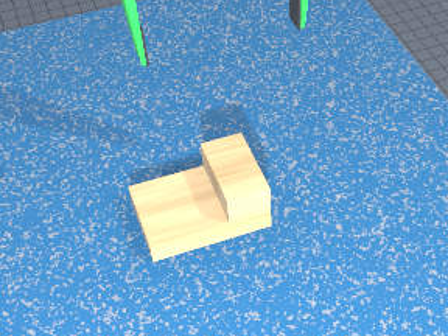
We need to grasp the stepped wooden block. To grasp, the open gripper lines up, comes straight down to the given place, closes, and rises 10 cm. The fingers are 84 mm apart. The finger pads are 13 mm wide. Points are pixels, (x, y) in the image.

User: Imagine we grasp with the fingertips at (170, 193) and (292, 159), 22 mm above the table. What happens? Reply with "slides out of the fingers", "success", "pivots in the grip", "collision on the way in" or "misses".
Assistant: success
